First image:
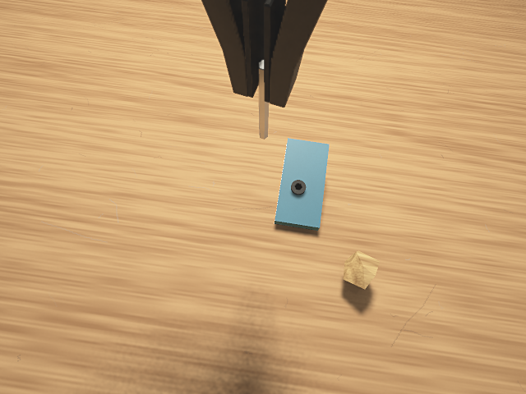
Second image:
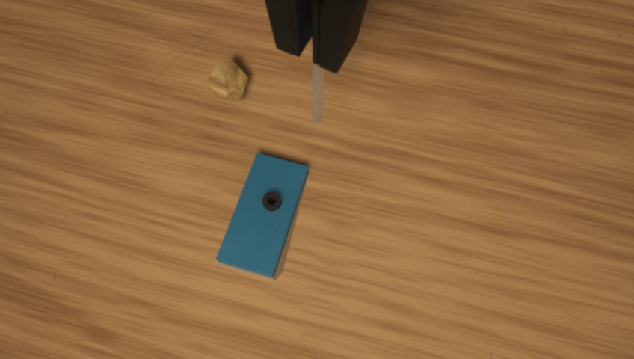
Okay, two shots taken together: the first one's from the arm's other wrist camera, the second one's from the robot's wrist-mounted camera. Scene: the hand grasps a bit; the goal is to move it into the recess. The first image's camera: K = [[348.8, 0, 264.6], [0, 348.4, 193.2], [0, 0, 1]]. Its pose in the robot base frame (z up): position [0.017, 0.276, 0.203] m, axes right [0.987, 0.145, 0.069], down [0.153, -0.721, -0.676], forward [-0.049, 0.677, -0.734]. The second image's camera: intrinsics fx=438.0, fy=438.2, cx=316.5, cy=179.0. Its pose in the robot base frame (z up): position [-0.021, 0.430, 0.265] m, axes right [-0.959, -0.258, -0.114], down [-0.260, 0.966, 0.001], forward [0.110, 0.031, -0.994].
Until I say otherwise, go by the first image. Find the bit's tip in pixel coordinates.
x=263, y=135
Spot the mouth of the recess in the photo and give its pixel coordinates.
x=298, y=186
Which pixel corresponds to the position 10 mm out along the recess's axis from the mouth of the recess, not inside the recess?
x=299, y=181
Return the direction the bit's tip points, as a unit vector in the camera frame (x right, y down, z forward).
[-0.01, 0.28, 0.96]
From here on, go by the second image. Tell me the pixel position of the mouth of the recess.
x=271, y=200
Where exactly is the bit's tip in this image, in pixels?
x=318, y=118
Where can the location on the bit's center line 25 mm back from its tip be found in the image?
x=318, y=76
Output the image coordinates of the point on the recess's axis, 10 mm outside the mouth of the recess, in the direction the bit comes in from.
x=270, y=193
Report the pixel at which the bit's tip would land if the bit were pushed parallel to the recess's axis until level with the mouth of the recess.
x=317, y=197
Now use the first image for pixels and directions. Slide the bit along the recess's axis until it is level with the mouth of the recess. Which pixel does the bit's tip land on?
x=263, y=192
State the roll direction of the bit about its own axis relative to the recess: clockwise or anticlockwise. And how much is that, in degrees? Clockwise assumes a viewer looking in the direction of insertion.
Hard to tell from this view: somewhere between 35.0 degrees clockwise and 4.0 degrees clockwise. I'd look again from closer, or from another side.
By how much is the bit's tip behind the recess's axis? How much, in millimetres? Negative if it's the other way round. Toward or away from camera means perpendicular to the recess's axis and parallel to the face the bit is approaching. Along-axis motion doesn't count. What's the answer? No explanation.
-8
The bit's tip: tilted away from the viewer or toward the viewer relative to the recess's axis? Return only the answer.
Away
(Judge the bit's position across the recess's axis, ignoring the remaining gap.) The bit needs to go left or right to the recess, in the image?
Right
